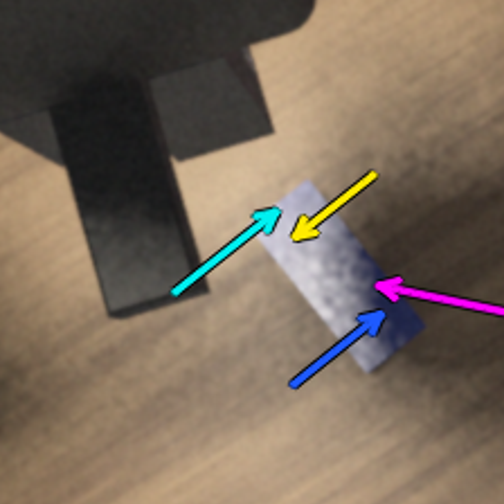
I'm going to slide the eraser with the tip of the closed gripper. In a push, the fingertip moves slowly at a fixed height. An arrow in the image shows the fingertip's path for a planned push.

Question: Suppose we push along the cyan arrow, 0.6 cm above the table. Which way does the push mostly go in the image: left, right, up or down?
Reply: right

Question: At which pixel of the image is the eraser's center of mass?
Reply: (338, 277)

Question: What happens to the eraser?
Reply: It slides, and turns clockwise by about 25° (seen from above).
